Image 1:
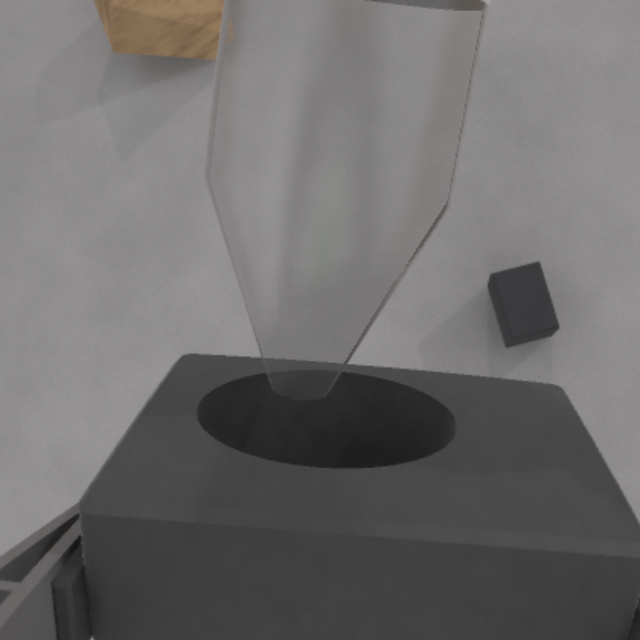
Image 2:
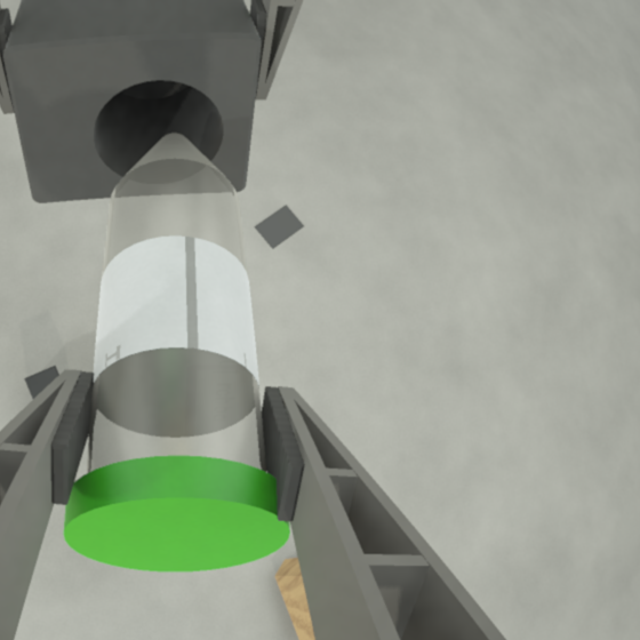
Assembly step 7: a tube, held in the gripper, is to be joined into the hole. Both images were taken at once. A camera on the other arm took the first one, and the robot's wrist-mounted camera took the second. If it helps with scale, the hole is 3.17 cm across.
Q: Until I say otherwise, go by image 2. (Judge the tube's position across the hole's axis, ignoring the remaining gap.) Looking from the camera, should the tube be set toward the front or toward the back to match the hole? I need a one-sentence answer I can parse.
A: It should be set toward the front.

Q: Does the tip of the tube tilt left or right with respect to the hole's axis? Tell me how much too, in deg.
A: right, 4 deg

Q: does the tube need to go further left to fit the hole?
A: yes

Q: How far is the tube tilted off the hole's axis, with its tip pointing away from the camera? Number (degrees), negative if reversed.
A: 1

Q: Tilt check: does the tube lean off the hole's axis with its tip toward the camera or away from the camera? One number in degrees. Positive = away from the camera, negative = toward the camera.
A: 1
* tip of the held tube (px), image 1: (299, 389)
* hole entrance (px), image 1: (327, 412)
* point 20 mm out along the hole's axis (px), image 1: (339, 249)
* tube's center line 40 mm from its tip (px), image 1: (347, 57)
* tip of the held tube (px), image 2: (174, 144)
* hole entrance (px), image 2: (158, 135)
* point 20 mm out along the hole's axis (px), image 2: (163, 185)
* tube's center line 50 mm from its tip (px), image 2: (175, 296)
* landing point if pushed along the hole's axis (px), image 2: (173, 140)
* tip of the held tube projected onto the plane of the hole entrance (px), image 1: (298, 405)
